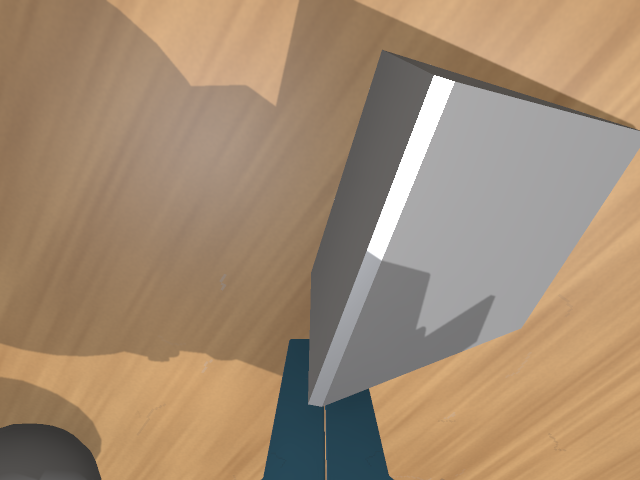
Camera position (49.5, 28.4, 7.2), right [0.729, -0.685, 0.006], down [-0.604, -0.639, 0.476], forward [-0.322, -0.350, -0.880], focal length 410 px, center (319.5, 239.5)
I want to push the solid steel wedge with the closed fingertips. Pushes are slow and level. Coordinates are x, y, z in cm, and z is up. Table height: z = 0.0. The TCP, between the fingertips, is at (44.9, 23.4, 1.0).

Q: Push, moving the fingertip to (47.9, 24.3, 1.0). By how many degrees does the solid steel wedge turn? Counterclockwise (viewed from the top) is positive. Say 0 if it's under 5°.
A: 0

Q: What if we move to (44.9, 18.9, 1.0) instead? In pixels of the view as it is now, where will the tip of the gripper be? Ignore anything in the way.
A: (445, 473)

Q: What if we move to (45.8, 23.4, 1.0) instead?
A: (356, 360)
